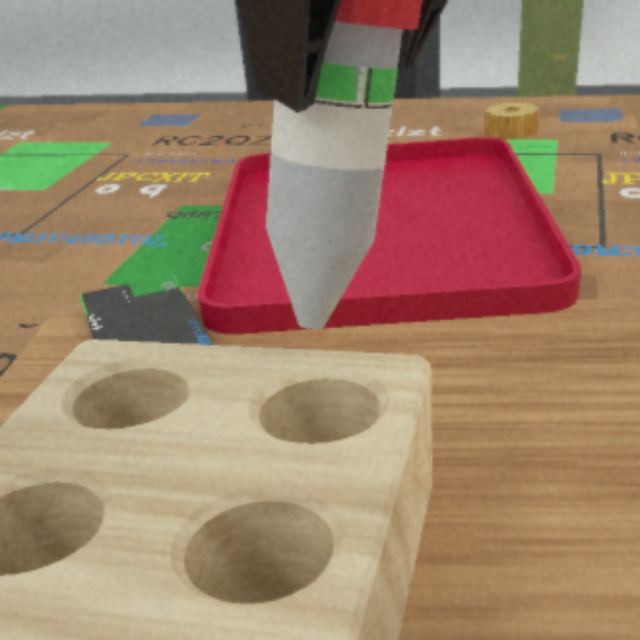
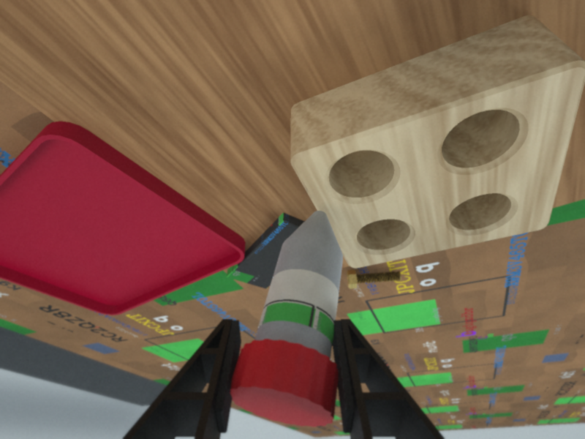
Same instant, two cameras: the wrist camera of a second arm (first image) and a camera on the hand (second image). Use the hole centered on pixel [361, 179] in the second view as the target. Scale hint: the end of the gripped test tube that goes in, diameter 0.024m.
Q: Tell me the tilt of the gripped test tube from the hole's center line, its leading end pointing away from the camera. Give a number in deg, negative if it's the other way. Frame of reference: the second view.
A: 7

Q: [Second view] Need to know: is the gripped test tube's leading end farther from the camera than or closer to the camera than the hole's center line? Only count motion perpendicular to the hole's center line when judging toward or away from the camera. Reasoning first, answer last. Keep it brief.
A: The second view: leading end at [319, 215], hole at [361, 179]
The first view: leading end at [311, 324], hole at [319, 402]
Let g be the gap along the axis, d the offset away from the second view's camera, and s the offset to the right in the second view
s ≈ -19.1 mm
In the second view it looks 11.8 mm out along the axis: 0.71 g + 0.7 d + 0.07 s = 11.8
In the first view it looks 0.1 mm across the axis (right is positive): -0.87 d - 0.49 s = 0.1
Solving: g = 8.0 mm, d = 10.6 mm
Final answer: Farther

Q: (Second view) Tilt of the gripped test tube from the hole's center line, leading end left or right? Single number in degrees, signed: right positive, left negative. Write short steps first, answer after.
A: Leading end at [319, 215]
50 mm back along its center line: [297, 321]
If it were straight, that would be at [327, 330]
The difference has a component of 27.1 px left
At about 2.99 px/mm, that's 27.1 / 2.99 = 9.1 mm
Its back end leans asin(9.1 / 50) = 10° that way, so its leading end points right
Final answer: 10

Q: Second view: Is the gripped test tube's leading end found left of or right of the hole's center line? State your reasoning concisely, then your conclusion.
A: Leading end at [319, 215], hole at [361, 179]
Gap along the axis ≈ 7.8 mm
Pushed straight in, it lands at [319, 202]
Its miss has a component of 45.2 px left
Scale that way ≈ 2.37 px/mm
Offset = 45.2 / 2.37 = 19.1 mm
Final answer: Left
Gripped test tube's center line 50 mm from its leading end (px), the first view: [334, 93]
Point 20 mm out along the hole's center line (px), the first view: [310, 320]
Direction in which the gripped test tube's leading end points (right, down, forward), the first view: [-0.12, 0.86, 0.50]
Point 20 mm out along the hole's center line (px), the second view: [368, 216]
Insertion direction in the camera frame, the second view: [0.00, -0.78, 0.63]
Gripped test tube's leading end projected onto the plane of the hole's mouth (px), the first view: [314, 353]
